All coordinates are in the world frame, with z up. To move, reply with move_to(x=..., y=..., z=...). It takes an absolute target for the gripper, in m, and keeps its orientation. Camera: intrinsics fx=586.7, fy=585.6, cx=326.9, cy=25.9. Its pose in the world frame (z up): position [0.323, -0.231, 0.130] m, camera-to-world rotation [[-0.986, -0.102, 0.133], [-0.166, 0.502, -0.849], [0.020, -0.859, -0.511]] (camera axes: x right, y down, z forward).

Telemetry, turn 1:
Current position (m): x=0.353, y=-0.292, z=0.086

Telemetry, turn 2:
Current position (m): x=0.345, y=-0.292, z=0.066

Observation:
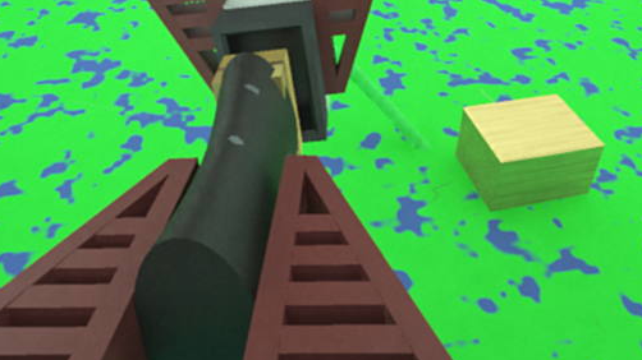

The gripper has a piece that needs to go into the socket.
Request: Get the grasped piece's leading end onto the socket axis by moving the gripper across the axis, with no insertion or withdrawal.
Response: move_to(x=0.345, y=-0.292, z=0.066)

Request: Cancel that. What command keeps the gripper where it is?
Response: move_to(x=0.345, y=-0.292, z=0.066)
